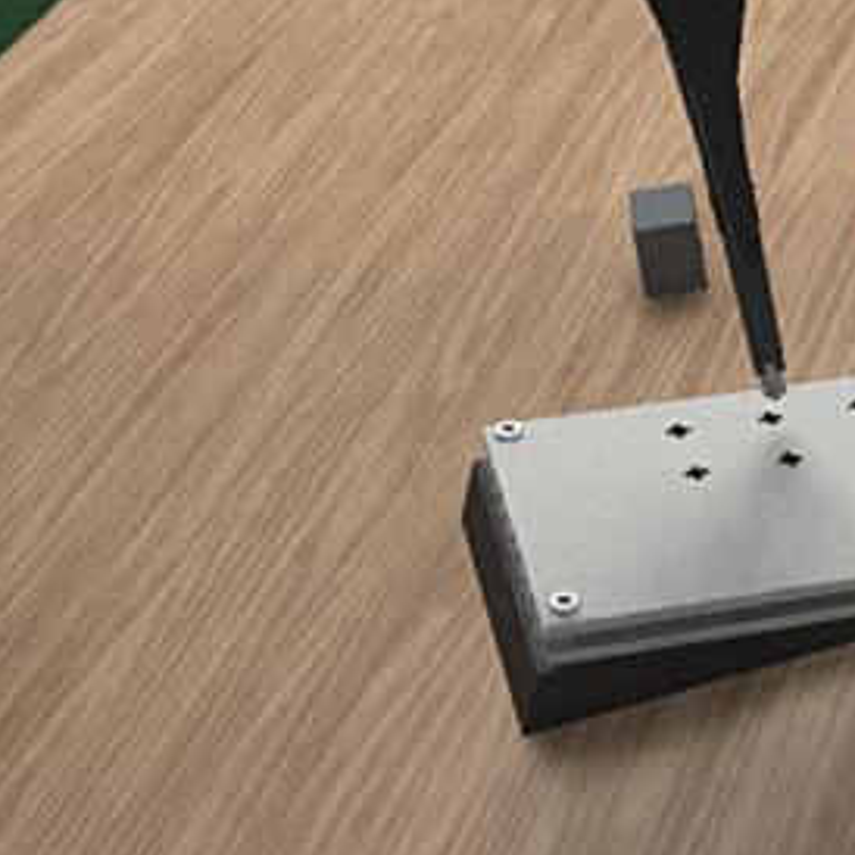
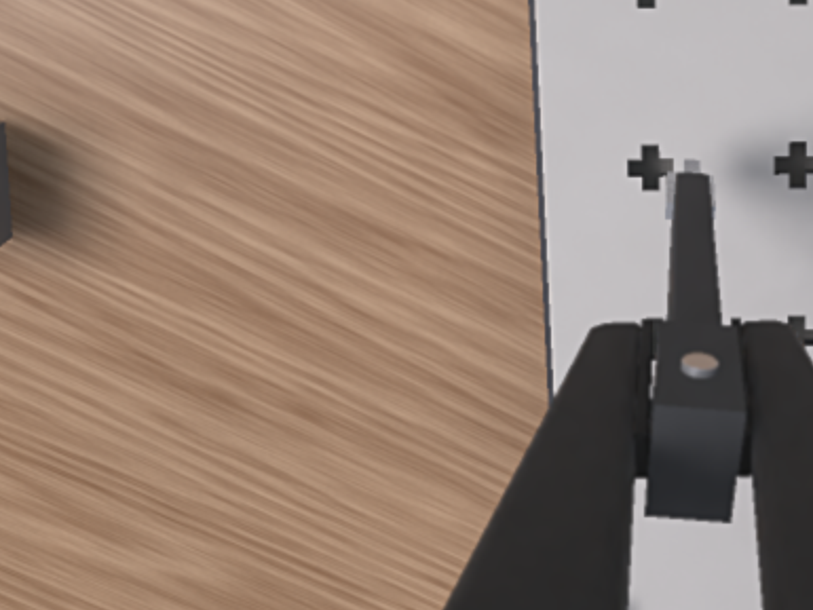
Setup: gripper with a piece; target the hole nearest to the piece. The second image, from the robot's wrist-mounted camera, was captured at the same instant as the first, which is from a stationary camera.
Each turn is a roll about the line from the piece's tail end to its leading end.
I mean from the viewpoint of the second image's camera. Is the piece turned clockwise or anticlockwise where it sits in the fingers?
clockwise
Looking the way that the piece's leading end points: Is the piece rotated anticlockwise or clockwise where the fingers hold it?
clockwise
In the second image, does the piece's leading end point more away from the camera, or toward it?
away
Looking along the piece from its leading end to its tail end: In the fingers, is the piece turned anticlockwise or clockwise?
anticlockwise
